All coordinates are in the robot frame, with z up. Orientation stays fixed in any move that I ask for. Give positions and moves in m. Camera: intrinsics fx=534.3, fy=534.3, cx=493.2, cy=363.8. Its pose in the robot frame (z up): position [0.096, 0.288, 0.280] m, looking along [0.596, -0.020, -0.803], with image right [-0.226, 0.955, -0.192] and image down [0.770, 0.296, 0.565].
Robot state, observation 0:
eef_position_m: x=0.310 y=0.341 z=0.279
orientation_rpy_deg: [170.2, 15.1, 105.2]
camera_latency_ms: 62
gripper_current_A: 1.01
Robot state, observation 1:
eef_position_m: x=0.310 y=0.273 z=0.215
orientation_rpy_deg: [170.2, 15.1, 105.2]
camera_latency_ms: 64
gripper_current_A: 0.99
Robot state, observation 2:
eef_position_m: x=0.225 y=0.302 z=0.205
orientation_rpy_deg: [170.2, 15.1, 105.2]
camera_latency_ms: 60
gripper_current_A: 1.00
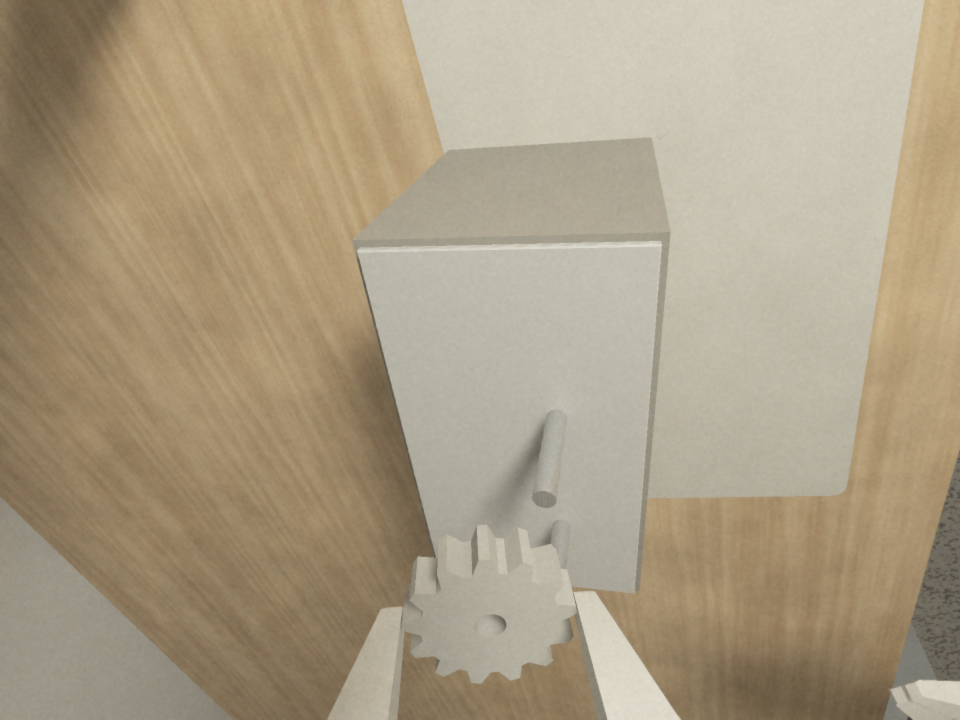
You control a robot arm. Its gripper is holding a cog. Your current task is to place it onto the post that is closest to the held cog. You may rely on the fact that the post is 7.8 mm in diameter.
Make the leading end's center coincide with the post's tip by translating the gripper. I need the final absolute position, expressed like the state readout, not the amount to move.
x=0.222 y=0.313 z=0.172
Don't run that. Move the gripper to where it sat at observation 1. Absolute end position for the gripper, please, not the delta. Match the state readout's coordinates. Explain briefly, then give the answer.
Now at x=0.225 y=0.302 z=0.205
Move by x=0.085 y=-0.029 z=0.010
x: 0.225 + 0.085 = 0.310
y: 0.302 - 0.029 = 0.273
z: 0.205 + 0.010 = 0.215
=> x=0.310 y=0.273 z=0.215
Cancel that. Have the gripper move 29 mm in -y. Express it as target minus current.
x=0.000 y=-0.029 z=0.000
